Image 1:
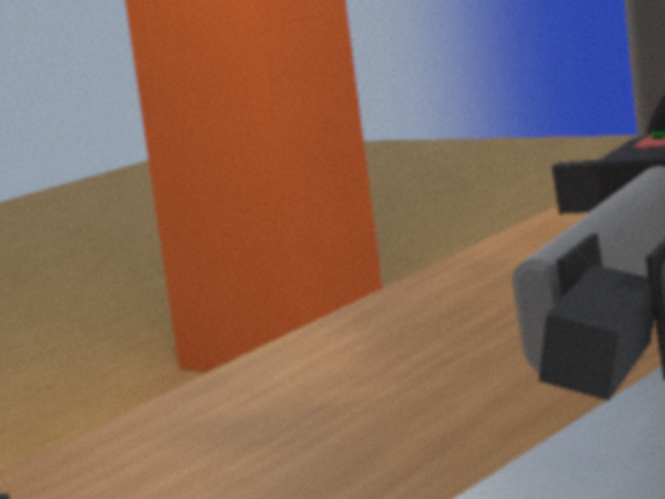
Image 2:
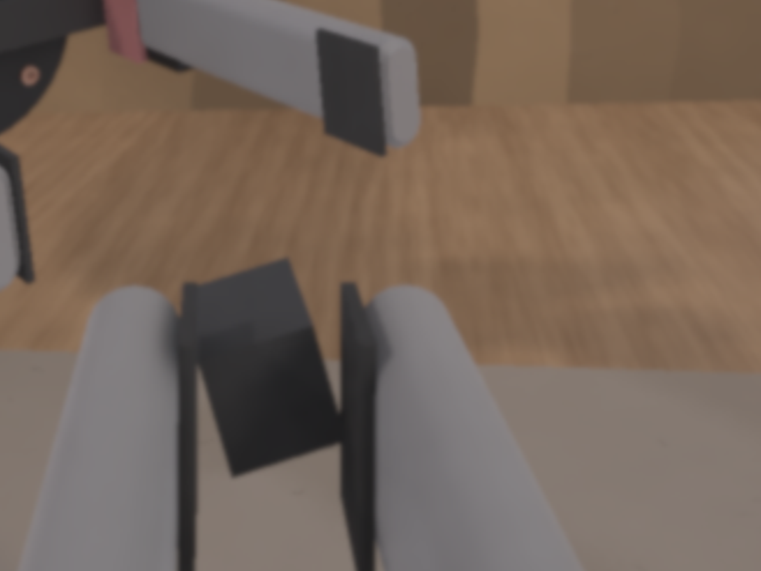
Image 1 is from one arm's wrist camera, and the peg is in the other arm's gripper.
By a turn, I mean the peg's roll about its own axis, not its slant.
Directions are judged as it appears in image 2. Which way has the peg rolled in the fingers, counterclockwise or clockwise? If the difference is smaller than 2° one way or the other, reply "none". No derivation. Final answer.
Counterclockwise
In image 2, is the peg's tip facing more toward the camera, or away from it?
Away
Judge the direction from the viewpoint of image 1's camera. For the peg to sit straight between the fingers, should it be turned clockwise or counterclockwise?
Counterclockwise
